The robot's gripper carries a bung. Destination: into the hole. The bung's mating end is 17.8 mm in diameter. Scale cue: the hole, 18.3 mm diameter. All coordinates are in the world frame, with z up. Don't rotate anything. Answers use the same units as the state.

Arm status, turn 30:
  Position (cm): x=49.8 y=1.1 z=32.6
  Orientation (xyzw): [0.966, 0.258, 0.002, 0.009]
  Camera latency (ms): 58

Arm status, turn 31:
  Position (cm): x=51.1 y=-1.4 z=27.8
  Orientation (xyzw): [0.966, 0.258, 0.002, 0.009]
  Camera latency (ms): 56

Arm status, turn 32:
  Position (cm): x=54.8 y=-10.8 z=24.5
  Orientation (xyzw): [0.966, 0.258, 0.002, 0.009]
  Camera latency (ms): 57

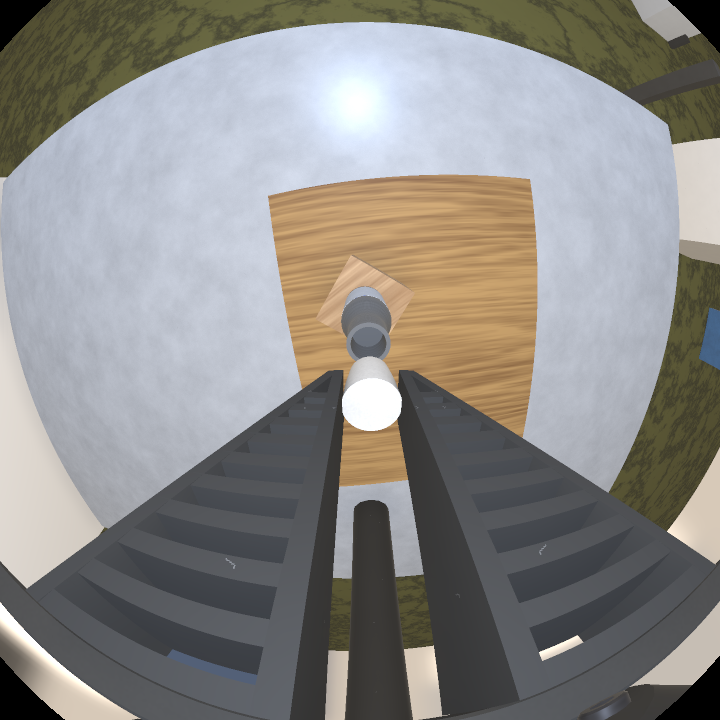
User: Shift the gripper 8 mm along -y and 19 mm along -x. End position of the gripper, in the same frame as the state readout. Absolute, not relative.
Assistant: x=52.9 y=-11.6 z=24.5
